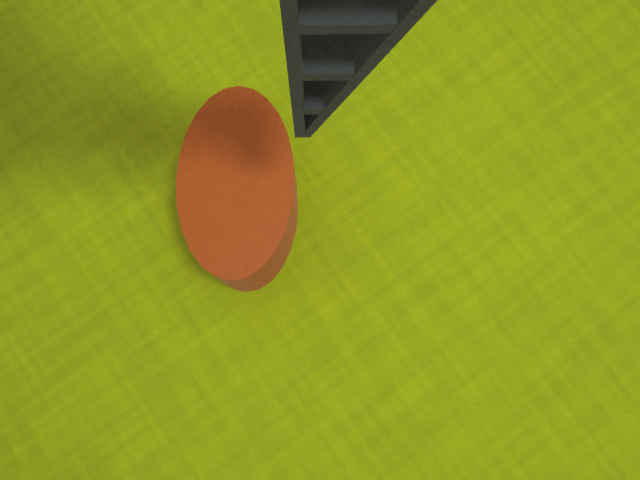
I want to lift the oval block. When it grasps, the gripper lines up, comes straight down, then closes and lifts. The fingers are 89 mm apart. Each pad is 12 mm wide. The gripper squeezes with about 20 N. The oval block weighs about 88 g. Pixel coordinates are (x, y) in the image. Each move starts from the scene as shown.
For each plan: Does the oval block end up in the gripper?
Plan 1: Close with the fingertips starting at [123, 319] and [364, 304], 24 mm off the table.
No.
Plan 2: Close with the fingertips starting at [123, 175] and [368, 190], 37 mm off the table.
Yes.
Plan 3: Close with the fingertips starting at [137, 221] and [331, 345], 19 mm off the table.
No.
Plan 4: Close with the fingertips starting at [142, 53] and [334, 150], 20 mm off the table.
No.
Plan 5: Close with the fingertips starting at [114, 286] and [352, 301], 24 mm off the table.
No.
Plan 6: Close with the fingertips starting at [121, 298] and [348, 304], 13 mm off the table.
No.
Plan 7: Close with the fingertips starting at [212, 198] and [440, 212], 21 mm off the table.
No.
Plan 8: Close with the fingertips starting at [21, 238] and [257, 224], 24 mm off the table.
No.
